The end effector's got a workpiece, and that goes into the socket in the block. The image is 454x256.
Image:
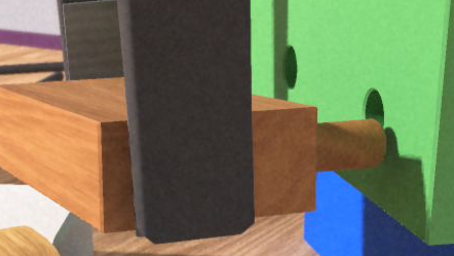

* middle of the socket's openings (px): [326, 89]
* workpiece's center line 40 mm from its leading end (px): [93, 143]
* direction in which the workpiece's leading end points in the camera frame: [0.95, -0.10, 0.30]
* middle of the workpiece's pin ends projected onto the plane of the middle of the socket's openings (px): [339, 125]
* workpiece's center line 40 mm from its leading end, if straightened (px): [84, 137]

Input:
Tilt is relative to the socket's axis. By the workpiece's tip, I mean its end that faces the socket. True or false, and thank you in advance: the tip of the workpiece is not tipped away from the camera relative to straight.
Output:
False

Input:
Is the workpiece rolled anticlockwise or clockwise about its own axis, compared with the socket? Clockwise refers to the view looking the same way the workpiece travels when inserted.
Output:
anticlockwise

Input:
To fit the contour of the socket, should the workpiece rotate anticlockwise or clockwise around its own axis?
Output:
clockwise

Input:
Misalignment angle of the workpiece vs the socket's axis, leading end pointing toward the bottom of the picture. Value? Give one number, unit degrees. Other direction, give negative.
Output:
-1

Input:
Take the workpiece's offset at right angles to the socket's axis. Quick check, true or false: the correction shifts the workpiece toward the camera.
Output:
False

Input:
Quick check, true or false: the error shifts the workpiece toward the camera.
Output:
True
